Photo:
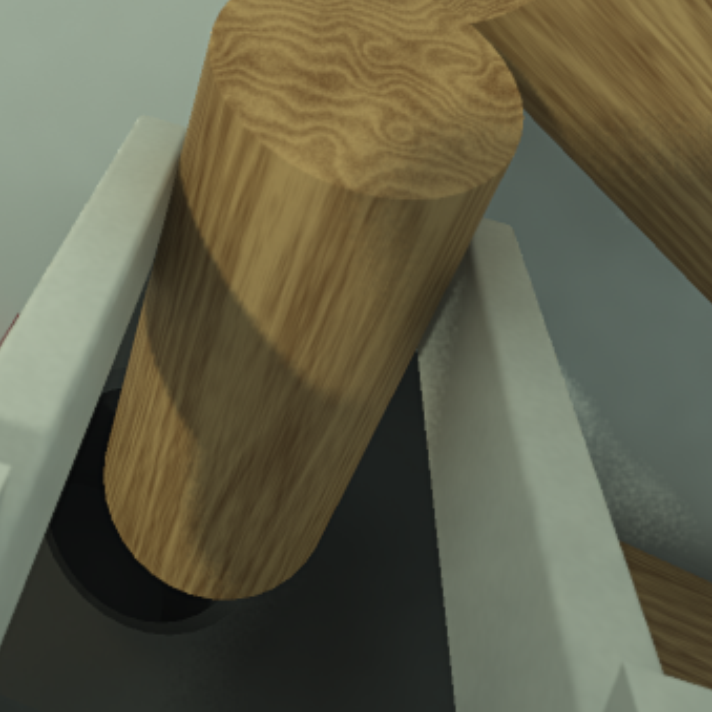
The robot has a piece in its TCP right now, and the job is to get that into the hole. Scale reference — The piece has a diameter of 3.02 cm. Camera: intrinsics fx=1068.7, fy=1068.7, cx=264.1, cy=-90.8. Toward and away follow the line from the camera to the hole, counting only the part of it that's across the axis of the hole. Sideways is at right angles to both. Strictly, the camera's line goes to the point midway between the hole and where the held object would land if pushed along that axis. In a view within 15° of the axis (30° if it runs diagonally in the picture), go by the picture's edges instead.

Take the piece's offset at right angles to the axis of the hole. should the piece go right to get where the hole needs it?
no
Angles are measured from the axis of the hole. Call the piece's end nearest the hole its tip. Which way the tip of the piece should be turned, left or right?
It should be turned to the left.
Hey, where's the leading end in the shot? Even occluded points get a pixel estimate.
(218, 473)
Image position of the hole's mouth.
(158, 488)
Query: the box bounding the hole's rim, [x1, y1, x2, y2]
[50, 379, 258, 616]
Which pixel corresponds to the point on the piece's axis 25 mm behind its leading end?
(258, 365)
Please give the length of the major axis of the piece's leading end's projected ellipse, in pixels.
237
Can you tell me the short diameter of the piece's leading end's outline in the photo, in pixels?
219
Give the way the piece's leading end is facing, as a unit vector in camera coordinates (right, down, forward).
[-0.21, 0.81, 0.55]
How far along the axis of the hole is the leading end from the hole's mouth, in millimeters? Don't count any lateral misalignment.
9.2 mm
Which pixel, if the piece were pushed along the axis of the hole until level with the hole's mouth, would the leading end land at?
(189, 504)
